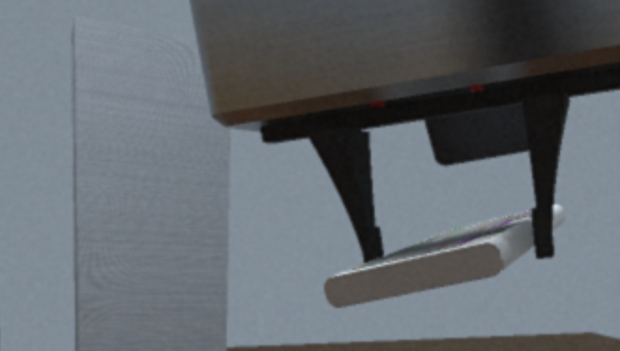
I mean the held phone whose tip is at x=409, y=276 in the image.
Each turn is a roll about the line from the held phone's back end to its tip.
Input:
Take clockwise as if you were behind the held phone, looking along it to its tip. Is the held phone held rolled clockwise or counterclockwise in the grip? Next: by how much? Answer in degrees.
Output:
Clockwise, 6°
